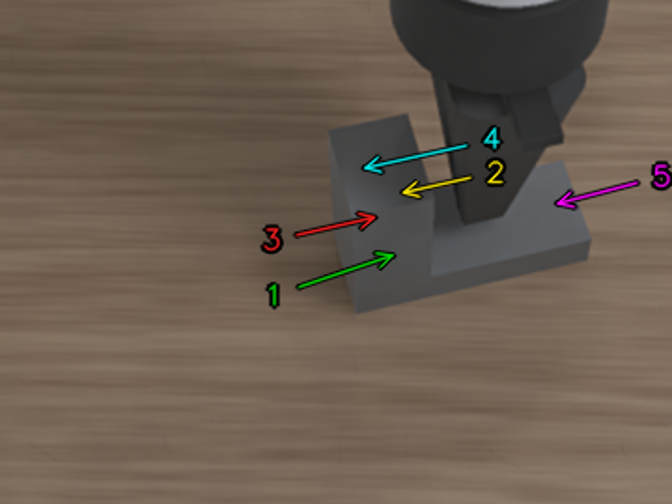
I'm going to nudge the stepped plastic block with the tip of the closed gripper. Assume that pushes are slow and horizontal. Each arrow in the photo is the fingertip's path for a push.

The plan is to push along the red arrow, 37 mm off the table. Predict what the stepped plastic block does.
It slides along with almost no turn.
